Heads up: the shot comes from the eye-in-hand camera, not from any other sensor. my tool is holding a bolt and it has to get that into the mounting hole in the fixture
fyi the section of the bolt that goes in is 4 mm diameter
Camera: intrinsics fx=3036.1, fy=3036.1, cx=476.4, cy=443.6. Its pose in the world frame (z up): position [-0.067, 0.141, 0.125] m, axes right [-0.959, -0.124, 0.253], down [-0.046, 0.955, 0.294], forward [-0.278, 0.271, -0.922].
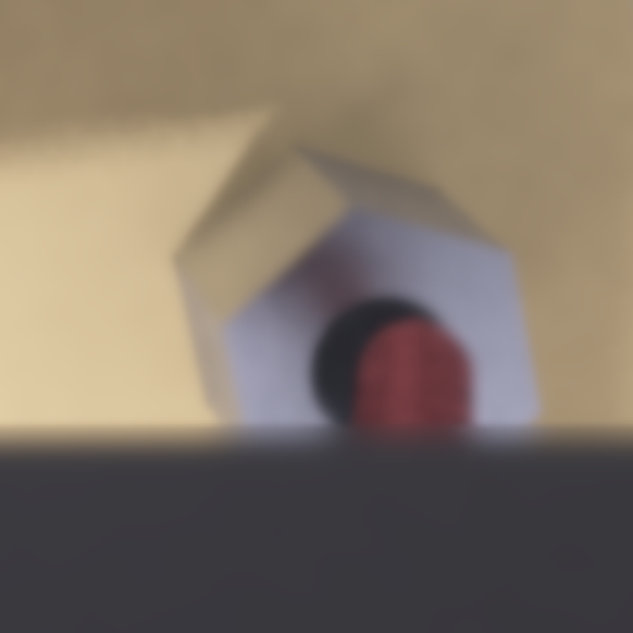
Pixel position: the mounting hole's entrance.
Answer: [384, 370]

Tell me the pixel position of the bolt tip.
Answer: [418, 374]

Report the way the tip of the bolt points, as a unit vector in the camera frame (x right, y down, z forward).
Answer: [0.00, -0.34, 0.94]

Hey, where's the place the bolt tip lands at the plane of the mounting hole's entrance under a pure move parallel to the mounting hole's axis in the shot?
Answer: [386, 337]

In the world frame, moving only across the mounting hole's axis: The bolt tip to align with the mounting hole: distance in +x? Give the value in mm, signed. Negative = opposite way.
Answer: -0.1

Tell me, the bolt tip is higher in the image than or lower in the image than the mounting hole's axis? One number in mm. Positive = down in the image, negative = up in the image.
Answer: -1.2

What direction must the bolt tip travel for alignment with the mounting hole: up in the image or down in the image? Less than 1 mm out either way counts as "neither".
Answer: down

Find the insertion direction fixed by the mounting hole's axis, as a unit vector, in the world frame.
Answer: [0.00, 0.00, -1.00]

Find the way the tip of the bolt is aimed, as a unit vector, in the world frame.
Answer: [-0.25, -0.07, -0.97]

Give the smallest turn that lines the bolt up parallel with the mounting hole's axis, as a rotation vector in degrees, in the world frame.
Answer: [4, -14, 0]
